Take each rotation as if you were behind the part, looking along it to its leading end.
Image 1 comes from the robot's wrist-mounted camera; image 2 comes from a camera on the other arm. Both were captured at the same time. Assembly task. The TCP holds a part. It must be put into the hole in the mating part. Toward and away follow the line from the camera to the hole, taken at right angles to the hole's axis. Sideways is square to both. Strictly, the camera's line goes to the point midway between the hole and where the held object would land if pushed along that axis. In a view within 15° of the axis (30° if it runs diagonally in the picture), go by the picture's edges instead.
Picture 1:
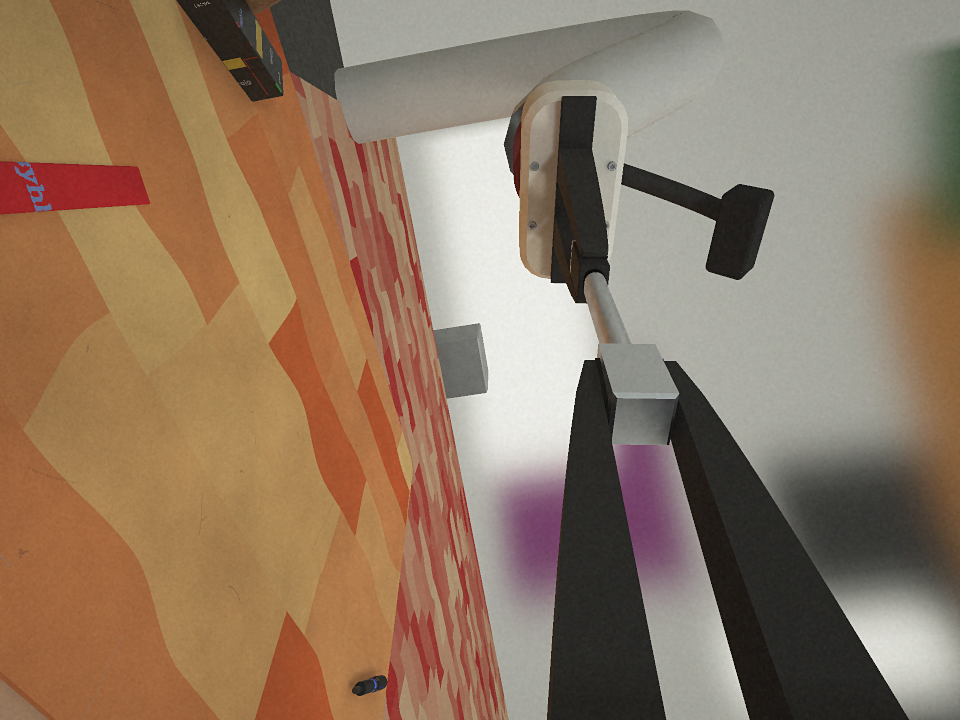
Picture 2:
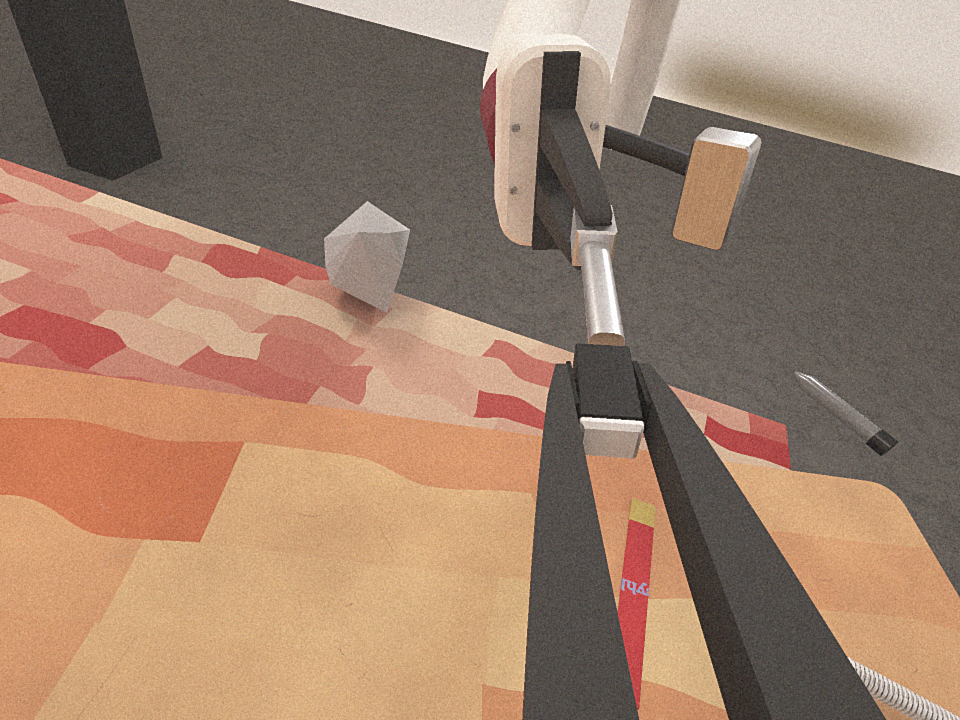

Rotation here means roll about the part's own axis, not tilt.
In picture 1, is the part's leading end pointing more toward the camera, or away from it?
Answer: Away
